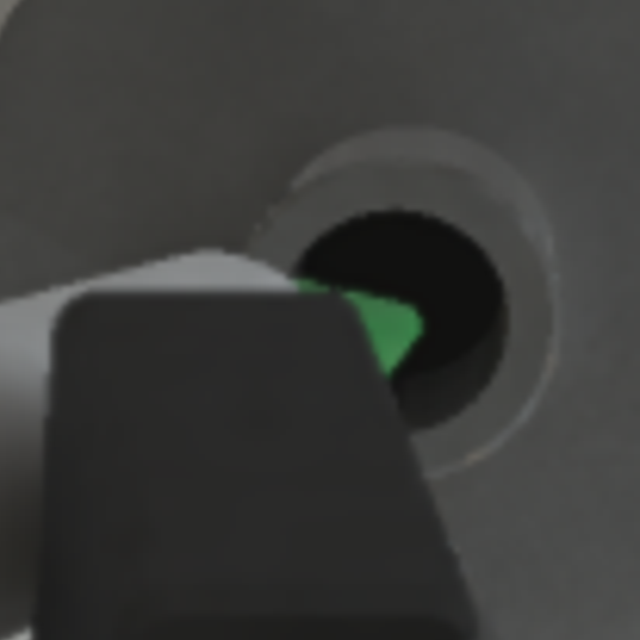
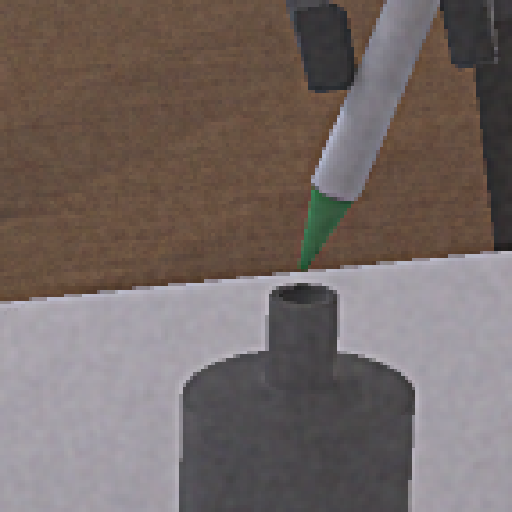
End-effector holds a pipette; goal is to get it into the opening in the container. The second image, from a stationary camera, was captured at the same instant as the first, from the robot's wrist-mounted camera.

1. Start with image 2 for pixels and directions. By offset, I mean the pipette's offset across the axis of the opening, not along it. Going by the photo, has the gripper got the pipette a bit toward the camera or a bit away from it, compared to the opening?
A bit toward the camera, 0.7 mm.
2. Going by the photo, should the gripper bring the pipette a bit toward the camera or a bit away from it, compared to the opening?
A bit away from the camera, 0.7 mm.
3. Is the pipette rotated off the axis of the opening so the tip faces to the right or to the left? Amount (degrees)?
Left, 18°
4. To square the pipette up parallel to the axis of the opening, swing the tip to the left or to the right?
Right
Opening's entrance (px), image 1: [391, 323]
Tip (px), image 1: [399, 324]
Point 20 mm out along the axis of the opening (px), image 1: [372, 397]
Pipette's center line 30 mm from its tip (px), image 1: [62, 446]
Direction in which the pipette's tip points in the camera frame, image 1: [0.54, -0.21, 0.82]
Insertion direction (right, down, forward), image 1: [0.25, -0.22, 0.94]
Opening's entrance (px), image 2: [303, 295]
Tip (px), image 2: [302, 268]
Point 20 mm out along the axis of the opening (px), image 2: [307, 201]
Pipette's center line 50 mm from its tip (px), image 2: [395, 43]
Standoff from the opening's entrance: 5.9 mm
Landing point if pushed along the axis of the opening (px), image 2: [301, 296]
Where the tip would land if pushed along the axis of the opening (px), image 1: [403, 306]
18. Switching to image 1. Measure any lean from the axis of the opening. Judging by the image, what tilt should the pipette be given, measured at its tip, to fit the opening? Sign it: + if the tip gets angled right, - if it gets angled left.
-18°
